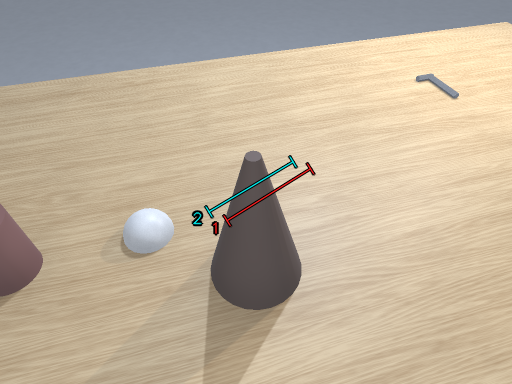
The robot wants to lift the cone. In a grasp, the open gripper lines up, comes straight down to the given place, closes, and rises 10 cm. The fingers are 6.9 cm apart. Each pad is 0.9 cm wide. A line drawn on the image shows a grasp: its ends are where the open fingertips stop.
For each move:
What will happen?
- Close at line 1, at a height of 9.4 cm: A finger catches its edge, and pushes it aside.
